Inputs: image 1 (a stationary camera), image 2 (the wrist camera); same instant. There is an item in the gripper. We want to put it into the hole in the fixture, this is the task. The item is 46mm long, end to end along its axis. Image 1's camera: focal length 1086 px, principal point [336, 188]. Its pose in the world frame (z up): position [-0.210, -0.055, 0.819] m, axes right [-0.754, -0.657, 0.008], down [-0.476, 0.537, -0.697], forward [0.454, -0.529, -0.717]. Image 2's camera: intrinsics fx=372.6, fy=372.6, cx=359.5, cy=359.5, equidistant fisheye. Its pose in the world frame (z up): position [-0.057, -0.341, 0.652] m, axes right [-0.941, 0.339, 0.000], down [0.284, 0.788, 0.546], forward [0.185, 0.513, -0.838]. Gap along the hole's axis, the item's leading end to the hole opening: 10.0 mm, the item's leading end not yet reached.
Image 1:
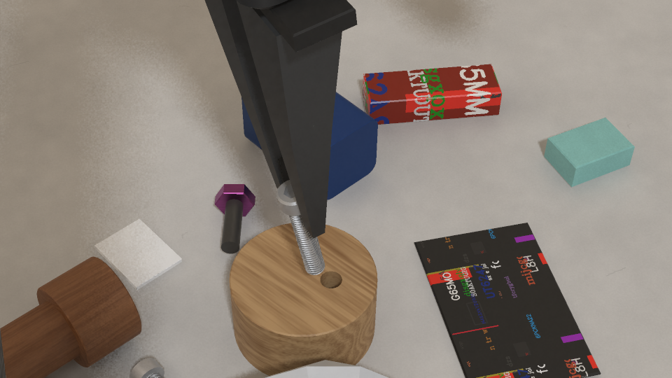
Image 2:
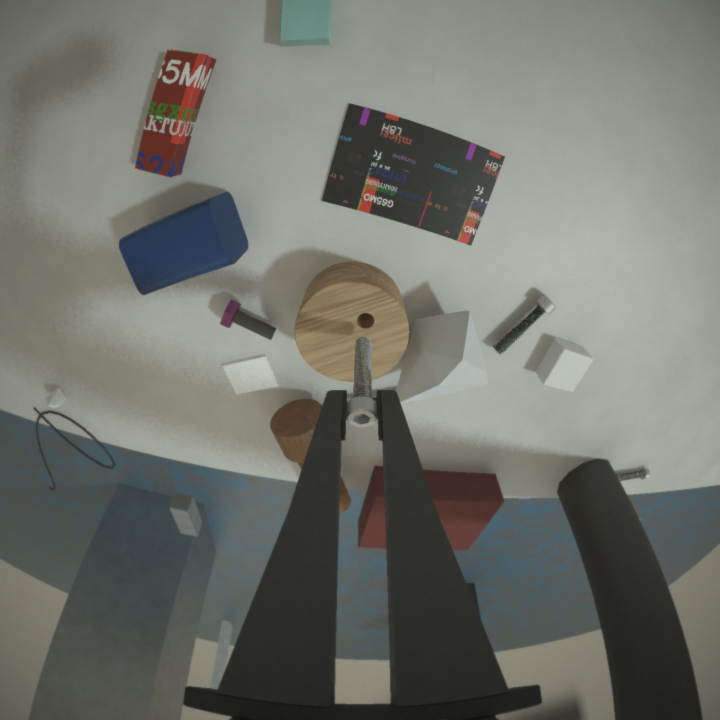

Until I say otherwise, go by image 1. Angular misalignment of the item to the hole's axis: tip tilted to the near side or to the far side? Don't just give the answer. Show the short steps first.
If it were straight, the item would be seen about 40° from end-on
It's seen about 37° from end-on
Its back end leans 40 - 37 = 3° to the near side, so its tip points to the far side
Answer: far side
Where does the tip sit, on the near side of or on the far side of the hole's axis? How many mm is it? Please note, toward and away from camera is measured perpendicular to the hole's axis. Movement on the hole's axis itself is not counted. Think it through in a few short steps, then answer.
Image 1: tip at [315, 267], hole at [331, 279]
Image 2: tip at [363, 342], hole at [365, 320]
Let g be the gap along the axis, d the offset away from image 1's camera, and s the offset to the right in image 1
s ≈ -6.1 mm
In image 1 it looks 4.7 mm out along the axis: 0.63 g + 0.77 d + 0.01 s = 4.7
In image 2 it looks 10.2 mm out along the axis: 0.46 g - 0.45 d - 0.77 s = 10.2
Solving: g = 10.0 mm, d = -2.0 mm
Answer: near side, 2.0 mm
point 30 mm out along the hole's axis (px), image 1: [331, 228]
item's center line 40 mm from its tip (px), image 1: [296, 202]
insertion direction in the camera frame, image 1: [-0.01, 0.70, 0.72]
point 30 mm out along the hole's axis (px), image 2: [366, 353]
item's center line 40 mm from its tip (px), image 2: [362, 406]
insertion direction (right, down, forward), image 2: [0.00, -0.55, 0.84]
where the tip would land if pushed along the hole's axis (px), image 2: [363, 332]
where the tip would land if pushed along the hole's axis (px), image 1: [315, 283]
